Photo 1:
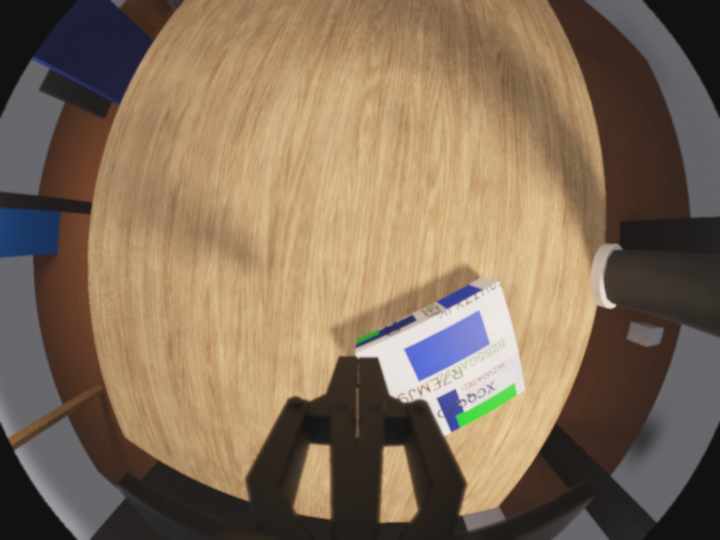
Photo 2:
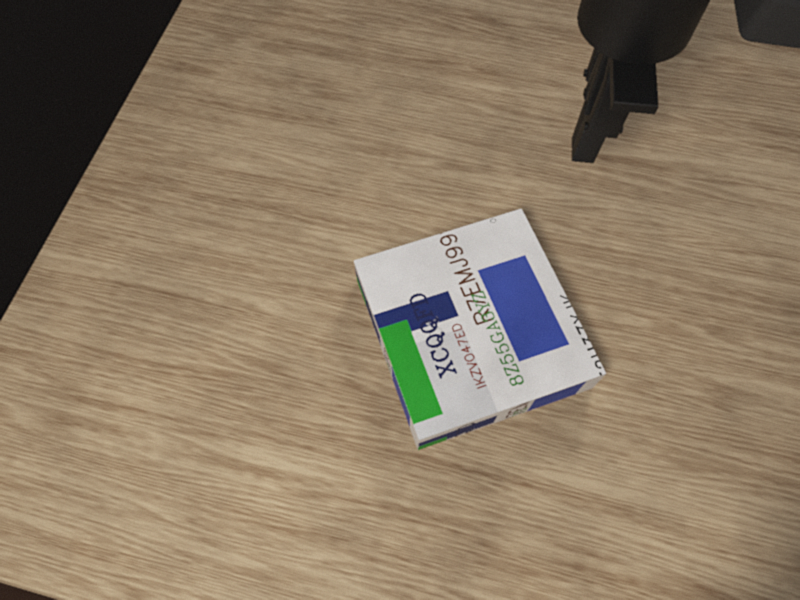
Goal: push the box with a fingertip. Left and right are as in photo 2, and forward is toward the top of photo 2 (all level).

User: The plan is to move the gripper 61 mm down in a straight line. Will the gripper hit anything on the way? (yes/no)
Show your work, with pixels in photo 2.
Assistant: Path of the gripper's tip: (582, 149) to (561, 203)
Height above the table: 110 mm to 49 mm
Nothing is in the way.
Answer: no
